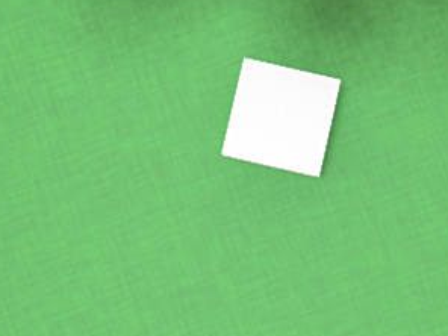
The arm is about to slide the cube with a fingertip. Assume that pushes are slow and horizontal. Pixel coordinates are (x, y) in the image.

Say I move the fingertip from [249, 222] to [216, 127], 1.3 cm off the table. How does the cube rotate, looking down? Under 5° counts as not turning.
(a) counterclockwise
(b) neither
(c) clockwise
c

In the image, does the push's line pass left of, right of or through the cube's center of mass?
Left of it

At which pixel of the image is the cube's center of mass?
[282, 120]

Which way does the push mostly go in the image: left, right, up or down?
up
